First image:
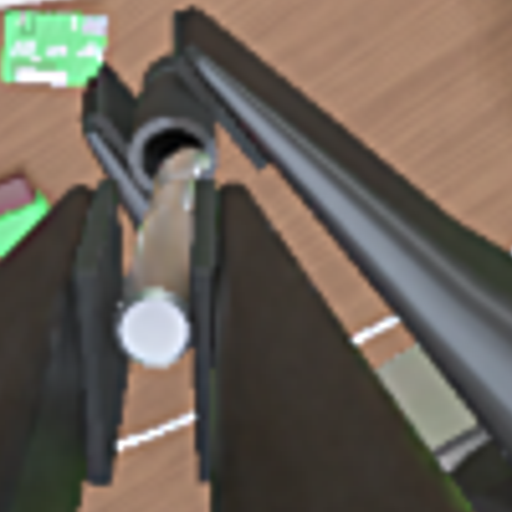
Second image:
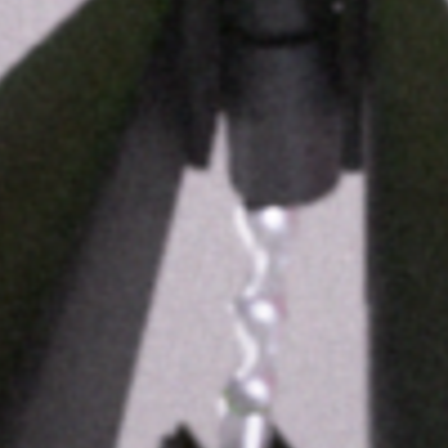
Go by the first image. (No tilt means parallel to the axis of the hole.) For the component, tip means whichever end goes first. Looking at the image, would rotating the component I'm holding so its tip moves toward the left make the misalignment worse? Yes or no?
No
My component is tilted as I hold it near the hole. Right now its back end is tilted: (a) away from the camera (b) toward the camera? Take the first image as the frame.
b
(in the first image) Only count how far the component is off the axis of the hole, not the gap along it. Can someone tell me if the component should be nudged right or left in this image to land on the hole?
It should be nudged left.
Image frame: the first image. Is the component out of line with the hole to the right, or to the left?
right
